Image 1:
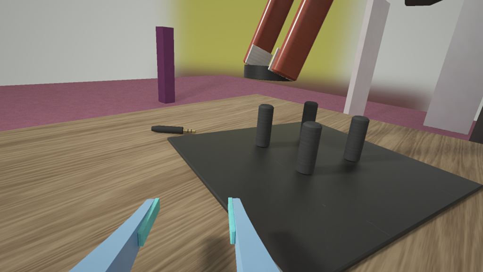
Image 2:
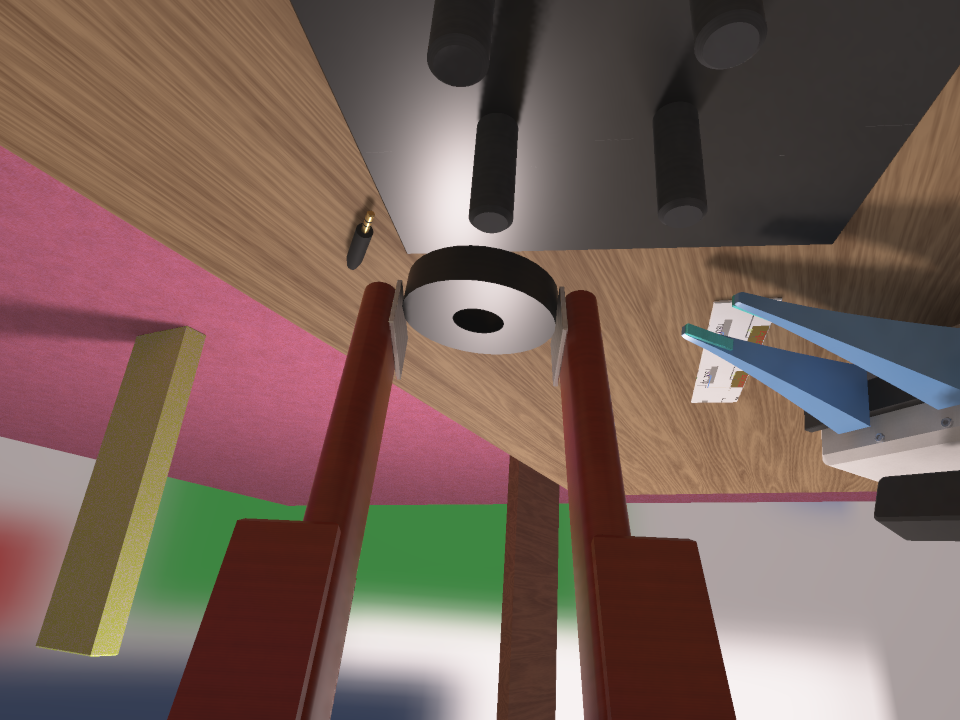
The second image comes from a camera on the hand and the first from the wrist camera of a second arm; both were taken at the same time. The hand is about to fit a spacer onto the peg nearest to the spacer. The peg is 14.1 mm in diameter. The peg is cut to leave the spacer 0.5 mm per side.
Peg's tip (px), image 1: (266, 105)
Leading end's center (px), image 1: (268, 79)
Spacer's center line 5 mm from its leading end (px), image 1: (269, 73)
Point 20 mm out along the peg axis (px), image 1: (268, 83)
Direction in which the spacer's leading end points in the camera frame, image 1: [-0.07, 0.96, 0.28]
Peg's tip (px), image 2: (490, 223)
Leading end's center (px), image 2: (482, 289)
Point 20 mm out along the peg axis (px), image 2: (486, 278)
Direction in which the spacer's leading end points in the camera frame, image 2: [0.13, -0.91, 0.40]
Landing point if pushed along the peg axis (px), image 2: (487, 223)
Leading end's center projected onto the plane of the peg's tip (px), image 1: (265, 105)

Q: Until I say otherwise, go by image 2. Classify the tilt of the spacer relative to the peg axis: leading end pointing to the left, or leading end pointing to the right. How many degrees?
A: Right, 3°

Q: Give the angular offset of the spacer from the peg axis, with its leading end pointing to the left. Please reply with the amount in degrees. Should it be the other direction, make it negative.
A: -3

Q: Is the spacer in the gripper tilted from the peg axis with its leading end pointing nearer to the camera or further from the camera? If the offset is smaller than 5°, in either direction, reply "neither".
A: neither
